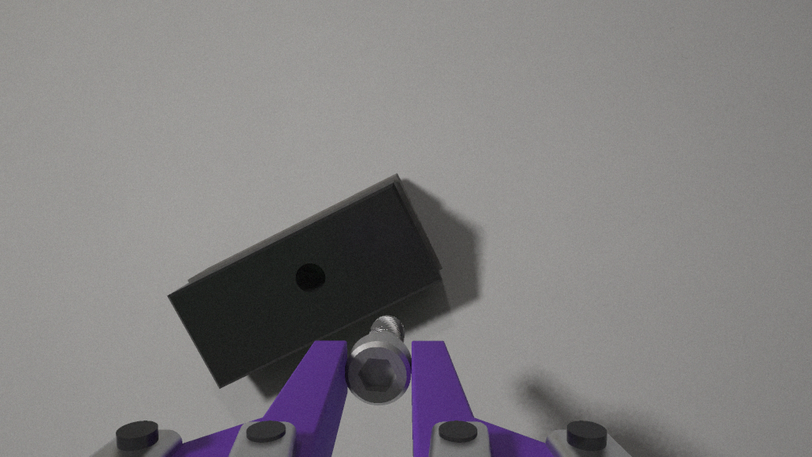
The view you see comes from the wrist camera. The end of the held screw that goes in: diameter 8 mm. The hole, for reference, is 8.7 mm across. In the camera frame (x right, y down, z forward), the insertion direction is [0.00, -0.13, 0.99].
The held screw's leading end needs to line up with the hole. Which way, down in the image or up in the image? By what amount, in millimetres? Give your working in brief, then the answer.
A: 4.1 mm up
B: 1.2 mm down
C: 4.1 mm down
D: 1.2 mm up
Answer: Tip at (387, 331), hole at (310, 277)
Gap along the axis ≈ 38.7 mm
Pushed straight in, it lands at (391, 291)
Its miss has a component of 13.8 px down in the image
Scale that way ≈ 3.34 px/mm
Offset = 13.8 / 3.34 = 4.1 mm
Answer: A

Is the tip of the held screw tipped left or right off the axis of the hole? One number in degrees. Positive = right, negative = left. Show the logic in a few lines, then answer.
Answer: Tip at (387, 331)
20 mm back along its center line: (380, 362)
If it were straight, that would be at (384, 362)
The difference has a component of 4.3 px left
At about 5.12 px/mm, that's 4.3 / 5.12 = 0.8 mm
Its back end leans asin(0.8 / 20) = 2° that way, so its tip points right
Answer: +2

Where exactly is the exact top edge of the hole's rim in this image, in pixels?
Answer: (310, 263)

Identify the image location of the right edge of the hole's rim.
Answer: (325, 277)

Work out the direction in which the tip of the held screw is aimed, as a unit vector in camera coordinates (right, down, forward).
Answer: [0.04, -0.13, 0.99]

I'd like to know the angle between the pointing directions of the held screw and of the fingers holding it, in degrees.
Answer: 2
